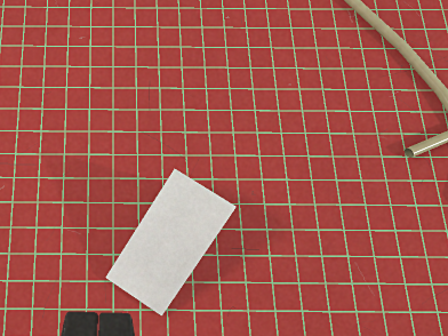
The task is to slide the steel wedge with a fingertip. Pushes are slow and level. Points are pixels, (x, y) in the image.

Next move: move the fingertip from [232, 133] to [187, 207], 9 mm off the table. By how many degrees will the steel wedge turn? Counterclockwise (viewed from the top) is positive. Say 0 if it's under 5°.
0
